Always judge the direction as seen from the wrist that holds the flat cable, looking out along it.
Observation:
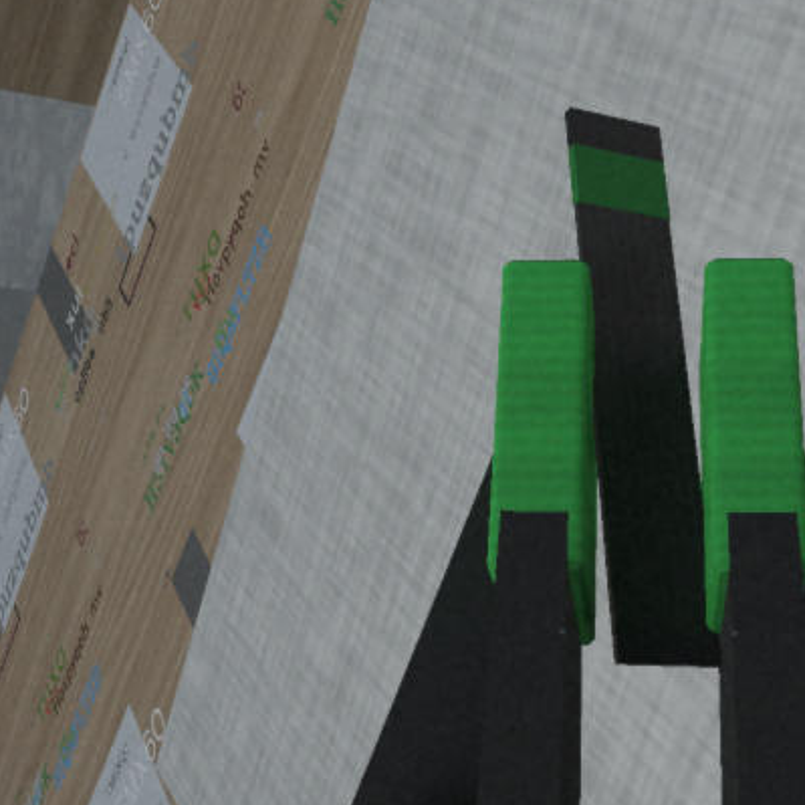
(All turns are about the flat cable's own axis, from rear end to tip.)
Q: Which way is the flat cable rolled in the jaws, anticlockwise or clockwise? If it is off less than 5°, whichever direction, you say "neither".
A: Clockwise

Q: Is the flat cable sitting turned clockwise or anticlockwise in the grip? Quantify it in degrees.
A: Clockwise, 32°
